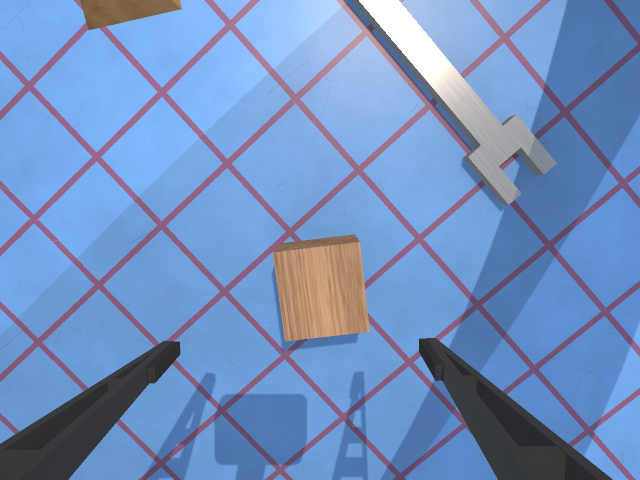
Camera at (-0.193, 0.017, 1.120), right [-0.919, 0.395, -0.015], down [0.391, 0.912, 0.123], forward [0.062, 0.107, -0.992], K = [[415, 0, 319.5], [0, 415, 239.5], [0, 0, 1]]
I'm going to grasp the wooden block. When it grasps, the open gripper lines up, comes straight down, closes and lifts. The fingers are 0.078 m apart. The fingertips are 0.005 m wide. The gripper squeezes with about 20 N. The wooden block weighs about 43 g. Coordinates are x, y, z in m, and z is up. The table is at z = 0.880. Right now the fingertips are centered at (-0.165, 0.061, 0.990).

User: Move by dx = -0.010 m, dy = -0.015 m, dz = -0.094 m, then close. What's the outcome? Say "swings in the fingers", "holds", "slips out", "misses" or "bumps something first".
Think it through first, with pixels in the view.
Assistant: Open fingertips: (245, 251) and (388, 249)
Their height above the table: 0.015 m
Way in: clear.
The fingers overlap it by 0.020 m from their tips.
Width at the pads: 0.044 m
Once gripped, the pads press on it head-on.
Weight: about 43 g
Center of mass: (322, 284), 0.019 m horizontally from the middle of where it's gripped
The pads can hold that.
Answer: holds
